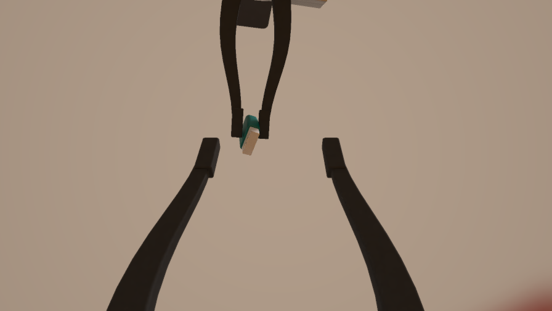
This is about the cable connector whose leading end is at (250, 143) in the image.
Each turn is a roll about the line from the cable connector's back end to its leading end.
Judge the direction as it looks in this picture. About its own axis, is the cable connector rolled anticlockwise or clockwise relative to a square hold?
clockwise

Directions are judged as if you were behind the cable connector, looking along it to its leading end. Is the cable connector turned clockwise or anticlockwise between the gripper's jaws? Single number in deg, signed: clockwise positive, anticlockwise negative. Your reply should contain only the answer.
-14
